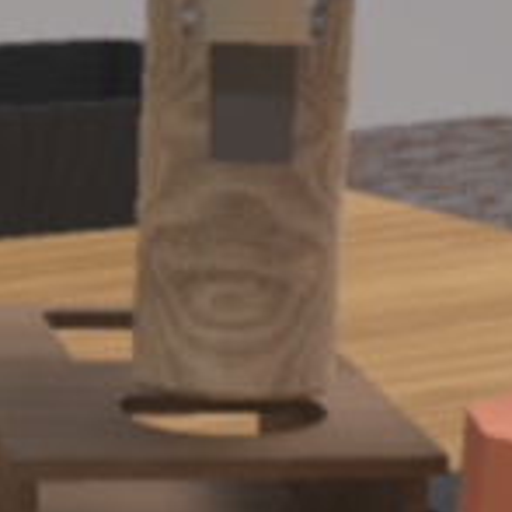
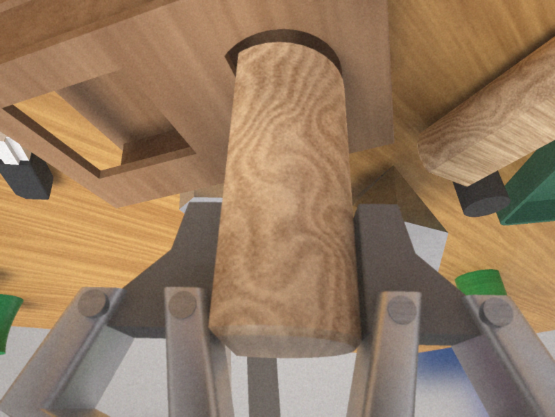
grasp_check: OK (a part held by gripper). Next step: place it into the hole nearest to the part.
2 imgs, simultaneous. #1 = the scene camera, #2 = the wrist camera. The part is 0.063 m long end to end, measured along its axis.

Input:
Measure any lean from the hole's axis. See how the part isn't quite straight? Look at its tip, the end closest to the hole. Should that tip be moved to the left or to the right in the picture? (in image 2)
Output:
Left
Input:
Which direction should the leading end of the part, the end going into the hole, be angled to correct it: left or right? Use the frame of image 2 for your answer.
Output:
left
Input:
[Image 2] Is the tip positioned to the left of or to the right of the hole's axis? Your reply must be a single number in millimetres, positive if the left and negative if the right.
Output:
-0.2
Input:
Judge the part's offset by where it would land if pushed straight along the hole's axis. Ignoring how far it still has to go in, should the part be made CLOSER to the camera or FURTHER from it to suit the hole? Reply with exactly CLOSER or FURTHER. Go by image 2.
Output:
FURTHER
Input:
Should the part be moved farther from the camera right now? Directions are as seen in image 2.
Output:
Yes
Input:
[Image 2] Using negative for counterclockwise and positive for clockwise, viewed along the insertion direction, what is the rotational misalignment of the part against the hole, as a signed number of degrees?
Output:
+15°
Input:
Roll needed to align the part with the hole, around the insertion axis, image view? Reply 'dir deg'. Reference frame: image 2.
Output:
ccw 15
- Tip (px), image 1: [231, 386]
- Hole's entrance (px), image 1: [223, 408]
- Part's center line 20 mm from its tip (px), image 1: [237, 261]
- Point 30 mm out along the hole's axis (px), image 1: [233, 222]
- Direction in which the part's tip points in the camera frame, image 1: [-0.02, 0.97, 0.26]
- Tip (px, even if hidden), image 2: [280, 92]
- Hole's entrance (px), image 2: [279, 84]
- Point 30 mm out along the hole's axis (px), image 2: [289, 180]
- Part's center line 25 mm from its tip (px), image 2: [277, 173]
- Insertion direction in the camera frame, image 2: [-0.08, -0.88, 0.47]
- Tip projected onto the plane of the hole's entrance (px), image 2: [279, 81]
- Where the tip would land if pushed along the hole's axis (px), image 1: [230, 409]
